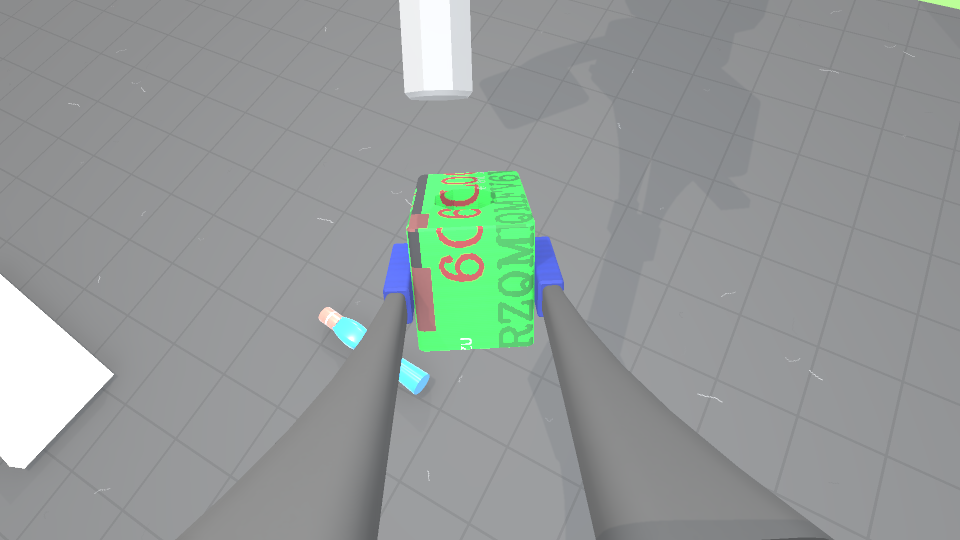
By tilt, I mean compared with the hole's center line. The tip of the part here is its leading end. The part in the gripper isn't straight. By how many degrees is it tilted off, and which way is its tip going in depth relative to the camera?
14°, tip toward the camera
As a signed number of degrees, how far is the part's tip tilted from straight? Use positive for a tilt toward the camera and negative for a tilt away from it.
+14°
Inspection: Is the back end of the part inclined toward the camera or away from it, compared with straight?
The back end is inclined 14° away from the camera.
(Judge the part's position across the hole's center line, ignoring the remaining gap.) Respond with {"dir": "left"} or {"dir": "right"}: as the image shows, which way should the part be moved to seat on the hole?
{"dir": "right"}
